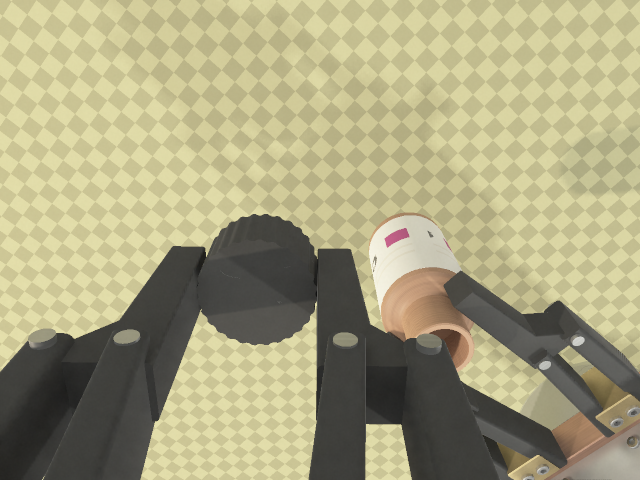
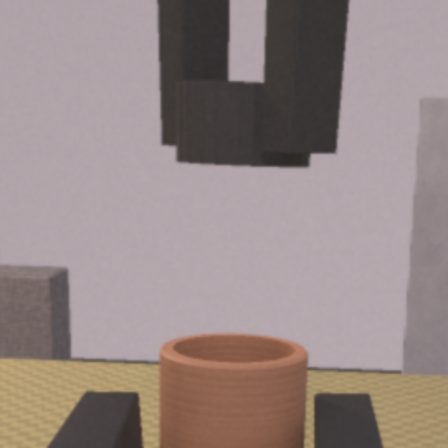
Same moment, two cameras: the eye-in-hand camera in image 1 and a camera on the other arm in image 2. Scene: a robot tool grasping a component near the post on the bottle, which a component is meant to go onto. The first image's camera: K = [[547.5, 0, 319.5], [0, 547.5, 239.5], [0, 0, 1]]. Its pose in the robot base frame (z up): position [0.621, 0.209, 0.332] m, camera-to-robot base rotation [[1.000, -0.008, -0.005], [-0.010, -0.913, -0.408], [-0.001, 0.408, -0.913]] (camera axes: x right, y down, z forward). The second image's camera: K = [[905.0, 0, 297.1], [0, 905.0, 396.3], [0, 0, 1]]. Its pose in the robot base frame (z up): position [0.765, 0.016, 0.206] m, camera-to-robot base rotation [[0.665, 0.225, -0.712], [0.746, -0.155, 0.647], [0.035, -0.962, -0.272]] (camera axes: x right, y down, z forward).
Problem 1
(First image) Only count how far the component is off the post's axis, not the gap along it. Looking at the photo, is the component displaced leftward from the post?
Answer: Yes
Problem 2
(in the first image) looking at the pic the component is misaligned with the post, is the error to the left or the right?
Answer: to the left
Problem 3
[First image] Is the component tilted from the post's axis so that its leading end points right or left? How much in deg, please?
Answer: 0 degrees
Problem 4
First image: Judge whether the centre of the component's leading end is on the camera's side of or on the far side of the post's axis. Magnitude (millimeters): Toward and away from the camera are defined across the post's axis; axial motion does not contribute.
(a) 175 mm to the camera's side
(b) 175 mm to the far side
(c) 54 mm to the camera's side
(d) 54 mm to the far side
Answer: c
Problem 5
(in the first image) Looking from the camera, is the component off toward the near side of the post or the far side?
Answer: Near side
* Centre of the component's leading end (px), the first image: (263, 264)
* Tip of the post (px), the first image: (442, 351)
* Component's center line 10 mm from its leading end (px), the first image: (259, 282)
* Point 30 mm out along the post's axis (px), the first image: (463, 411)
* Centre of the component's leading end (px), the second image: (243, 164)
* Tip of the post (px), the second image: (234, 348)
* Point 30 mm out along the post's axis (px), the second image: (238, 138)
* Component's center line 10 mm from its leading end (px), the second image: (244, 116)
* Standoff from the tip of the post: 25 mm
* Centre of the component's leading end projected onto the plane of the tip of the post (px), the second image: (240, 276)
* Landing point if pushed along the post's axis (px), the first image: (270, 229)
